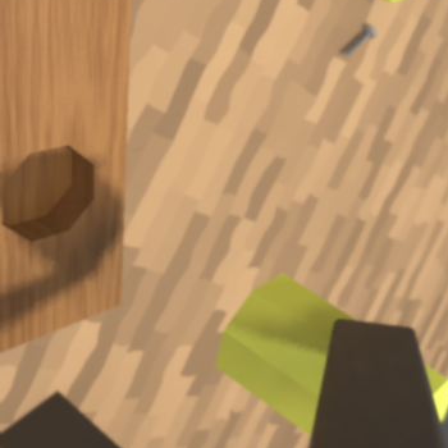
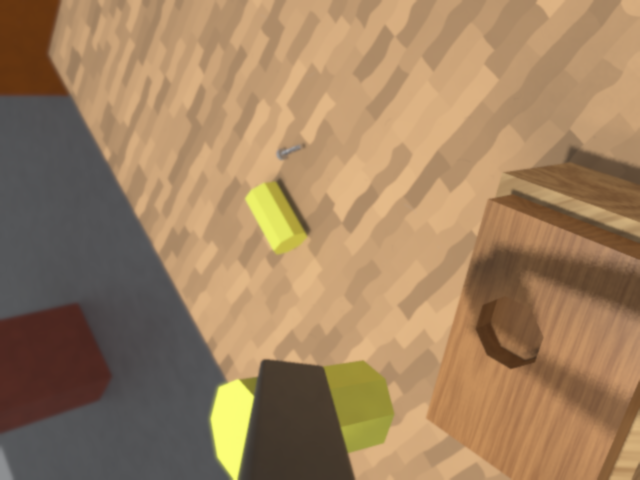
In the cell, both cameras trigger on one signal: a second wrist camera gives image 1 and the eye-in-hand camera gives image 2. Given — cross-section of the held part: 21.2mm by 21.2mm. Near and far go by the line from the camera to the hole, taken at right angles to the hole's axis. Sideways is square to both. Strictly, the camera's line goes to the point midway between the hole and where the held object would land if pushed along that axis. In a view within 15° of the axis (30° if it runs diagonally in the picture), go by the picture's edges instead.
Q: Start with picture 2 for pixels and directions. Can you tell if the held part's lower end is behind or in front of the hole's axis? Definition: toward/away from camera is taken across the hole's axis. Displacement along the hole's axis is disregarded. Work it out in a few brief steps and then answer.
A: Picture 2: leading end at [362, 403], hole at [508, 332]
Picture 1: leading end at [257, 324], hole at [49, 193]
Let g be the gap along the axis, d the offset away from picture 2's camera, and s the offset downward in picture 2
s ≈ 0.0 mm
In picture 2 it looks 41.5 mm out along the axis: 0.56 g + 0.83 d = 41.5
In picture 1 it looks 45.1 mm out along the axis: 0.64 g - 0.09 d - 0.77 s = 45.1
Solving: g = 70.8 mm, d = 2.2 mm
Answer: behind

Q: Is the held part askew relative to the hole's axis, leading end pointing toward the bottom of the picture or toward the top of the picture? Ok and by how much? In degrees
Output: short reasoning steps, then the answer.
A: Leading end at [362, 403]
30 mm back along its center line: [268, 424]
If it were straight, that would be at [274, 446]
The difference has a component of 22.9 px toward the top of the picture
At about 4.49 px/mm, that's 22.9 / 4.49 = 5.1 mm
Its tail end leans asin(5.1 / 30) = 10° that way, so its leading end points toward the bottom of the picture
Answer: down, 10 degrees
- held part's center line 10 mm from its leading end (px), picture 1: [296, 351]
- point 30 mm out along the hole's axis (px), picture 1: [125, 245]
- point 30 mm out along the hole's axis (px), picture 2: [457, 357]
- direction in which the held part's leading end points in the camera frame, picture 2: [0.77, 0.01, 0.64]
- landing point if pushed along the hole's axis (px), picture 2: [503, 335]
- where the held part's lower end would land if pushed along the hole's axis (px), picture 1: [54, 186]
